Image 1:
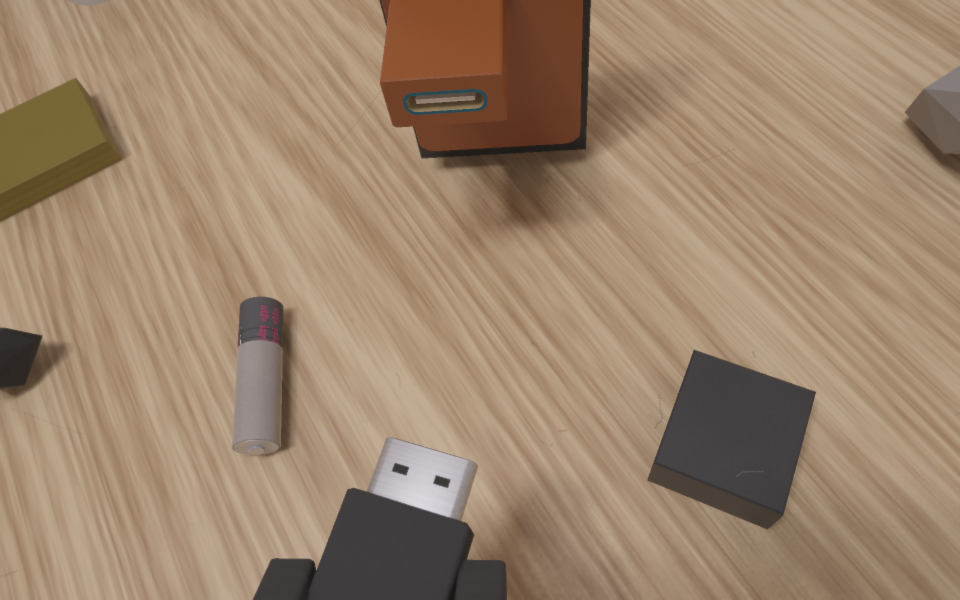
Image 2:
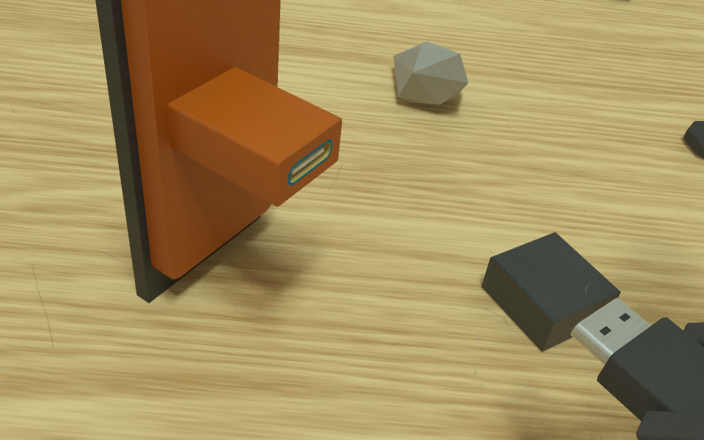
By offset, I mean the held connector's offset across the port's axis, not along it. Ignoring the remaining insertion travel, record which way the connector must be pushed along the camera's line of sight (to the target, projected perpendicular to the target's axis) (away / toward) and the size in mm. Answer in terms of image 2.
Toward, 3 mm
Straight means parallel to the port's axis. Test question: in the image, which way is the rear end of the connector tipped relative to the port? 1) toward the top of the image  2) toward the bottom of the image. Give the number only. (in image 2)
2
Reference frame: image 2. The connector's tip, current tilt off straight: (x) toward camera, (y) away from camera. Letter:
y
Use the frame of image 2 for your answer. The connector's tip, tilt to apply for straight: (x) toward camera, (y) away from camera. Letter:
x
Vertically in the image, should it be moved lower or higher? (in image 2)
Higher
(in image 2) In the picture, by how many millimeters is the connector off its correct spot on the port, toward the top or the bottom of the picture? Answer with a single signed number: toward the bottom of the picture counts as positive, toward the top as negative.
+1 mm
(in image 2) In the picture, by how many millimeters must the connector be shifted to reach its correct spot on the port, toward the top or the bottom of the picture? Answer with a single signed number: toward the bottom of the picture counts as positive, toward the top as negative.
-1 mm
